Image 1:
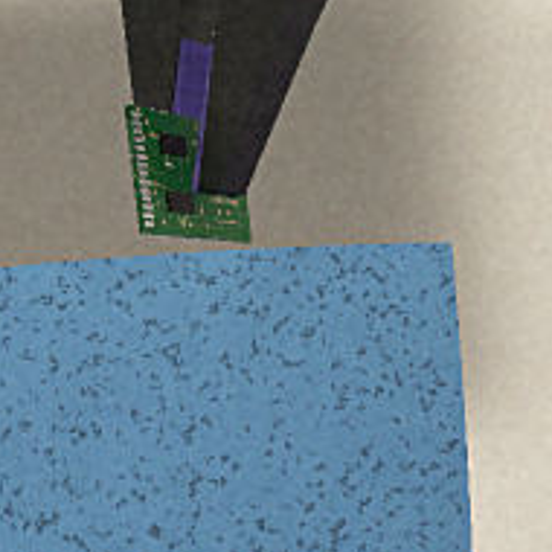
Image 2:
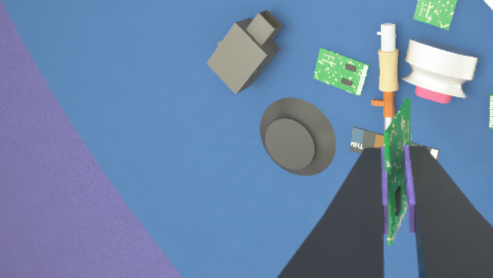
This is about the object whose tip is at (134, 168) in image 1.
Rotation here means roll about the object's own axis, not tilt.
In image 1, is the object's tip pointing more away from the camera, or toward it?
Toward

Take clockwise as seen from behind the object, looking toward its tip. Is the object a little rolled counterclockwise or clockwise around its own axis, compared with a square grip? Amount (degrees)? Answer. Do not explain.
Clockwise, 18 degrees

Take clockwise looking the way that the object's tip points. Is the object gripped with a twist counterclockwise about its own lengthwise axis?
No

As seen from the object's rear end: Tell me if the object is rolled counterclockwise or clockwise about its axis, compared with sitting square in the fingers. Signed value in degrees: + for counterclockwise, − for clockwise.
-18
